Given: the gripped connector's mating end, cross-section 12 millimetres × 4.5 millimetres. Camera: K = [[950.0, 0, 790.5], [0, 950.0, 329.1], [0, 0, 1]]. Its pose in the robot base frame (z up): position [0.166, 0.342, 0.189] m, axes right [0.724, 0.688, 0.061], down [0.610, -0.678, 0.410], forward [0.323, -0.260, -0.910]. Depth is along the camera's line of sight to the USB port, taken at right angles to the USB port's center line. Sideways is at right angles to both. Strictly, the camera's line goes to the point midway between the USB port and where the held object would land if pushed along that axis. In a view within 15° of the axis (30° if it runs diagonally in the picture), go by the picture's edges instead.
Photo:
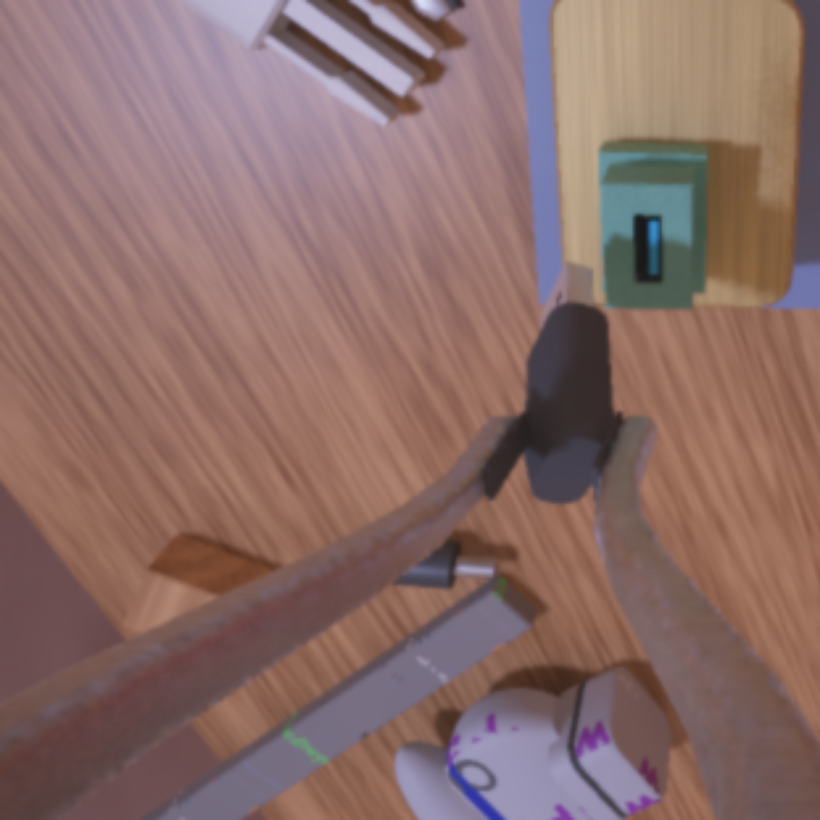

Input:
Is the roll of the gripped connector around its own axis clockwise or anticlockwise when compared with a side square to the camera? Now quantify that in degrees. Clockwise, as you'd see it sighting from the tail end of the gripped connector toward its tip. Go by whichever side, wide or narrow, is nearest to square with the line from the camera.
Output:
20° clockwise
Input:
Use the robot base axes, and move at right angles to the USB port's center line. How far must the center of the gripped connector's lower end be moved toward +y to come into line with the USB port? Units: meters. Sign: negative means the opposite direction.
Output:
0.0114
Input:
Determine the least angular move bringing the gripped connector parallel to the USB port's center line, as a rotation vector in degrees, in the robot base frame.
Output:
[-8, -18, 0]
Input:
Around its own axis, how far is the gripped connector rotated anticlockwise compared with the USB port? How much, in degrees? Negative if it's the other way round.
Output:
-24
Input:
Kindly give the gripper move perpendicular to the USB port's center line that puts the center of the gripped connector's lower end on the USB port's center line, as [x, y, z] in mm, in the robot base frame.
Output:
[6.7, 11.4, 0.0]
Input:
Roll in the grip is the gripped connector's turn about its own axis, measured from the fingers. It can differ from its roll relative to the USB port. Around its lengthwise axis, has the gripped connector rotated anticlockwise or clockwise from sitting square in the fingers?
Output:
Clockwise
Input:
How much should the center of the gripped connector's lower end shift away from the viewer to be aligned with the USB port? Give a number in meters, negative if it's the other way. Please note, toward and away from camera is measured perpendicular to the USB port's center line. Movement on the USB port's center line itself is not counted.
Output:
-0.0080
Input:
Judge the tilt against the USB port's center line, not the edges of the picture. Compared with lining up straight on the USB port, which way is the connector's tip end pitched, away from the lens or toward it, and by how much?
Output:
Toward the lens, 15°
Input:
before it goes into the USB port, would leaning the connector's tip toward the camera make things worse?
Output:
yes
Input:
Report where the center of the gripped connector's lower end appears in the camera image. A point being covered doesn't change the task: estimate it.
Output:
[566, 290]
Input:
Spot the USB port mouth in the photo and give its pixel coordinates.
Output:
[648, 249]
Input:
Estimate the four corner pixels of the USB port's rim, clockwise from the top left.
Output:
[632, 213], [662, 214], [662, 283], [634, 282]
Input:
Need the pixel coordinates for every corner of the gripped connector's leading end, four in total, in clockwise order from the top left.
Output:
[566, 259], [593, 267], [567, 320], [540, 313]
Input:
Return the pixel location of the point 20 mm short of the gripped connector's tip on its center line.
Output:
[567, 377]
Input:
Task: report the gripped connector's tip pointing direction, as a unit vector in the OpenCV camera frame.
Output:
[-0.18, -0.67, 0.72]
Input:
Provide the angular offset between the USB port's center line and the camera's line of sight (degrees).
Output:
20
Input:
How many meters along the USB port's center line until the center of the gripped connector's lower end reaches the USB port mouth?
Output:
0.0091 m
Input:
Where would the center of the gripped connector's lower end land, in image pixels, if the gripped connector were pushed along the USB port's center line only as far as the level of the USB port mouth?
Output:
[574, 270]
